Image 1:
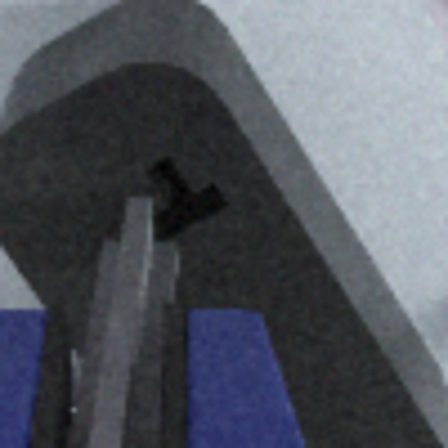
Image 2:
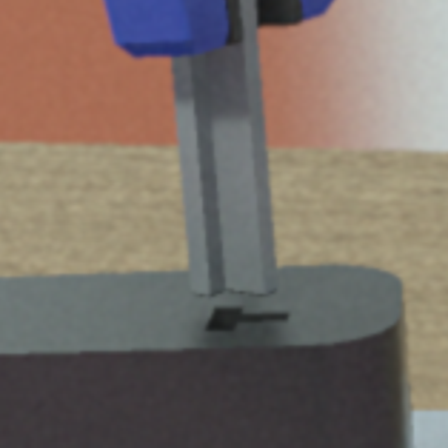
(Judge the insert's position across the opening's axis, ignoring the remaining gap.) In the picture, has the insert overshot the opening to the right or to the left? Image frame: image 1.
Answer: It has overshot to the left.
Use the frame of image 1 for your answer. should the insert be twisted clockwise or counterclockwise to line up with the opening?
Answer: counterclockwise
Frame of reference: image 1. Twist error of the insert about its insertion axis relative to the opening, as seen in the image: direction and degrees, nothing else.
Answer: clockwise 31°
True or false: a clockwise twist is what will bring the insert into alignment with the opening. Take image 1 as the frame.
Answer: False
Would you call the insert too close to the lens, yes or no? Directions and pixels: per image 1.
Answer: No
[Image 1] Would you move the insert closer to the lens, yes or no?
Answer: Yes
